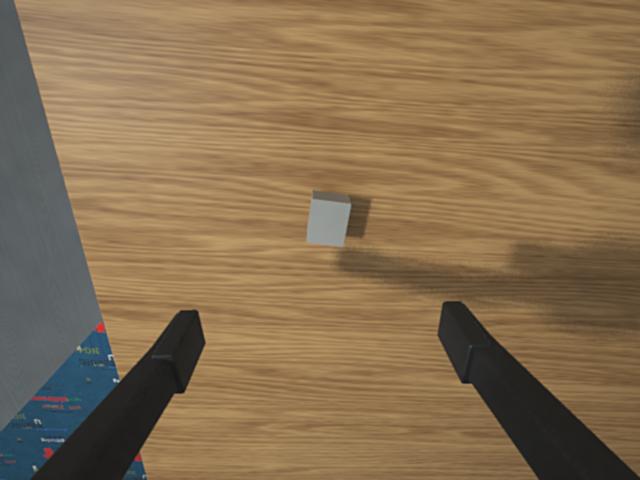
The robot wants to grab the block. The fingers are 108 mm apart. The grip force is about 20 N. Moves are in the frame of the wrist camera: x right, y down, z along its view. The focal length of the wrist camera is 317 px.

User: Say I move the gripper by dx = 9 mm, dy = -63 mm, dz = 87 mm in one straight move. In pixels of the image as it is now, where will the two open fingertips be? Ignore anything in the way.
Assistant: [259, 207] and [406, 202]

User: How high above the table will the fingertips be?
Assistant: -11 mm

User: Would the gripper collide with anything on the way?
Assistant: Yes.

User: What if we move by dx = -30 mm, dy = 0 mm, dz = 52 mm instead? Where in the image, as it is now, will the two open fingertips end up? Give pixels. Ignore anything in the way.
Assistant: [185, 303] and [359, 298]

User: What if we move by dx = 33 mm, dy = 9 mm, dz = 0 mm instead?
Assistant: [275, 347] and [512, 339]
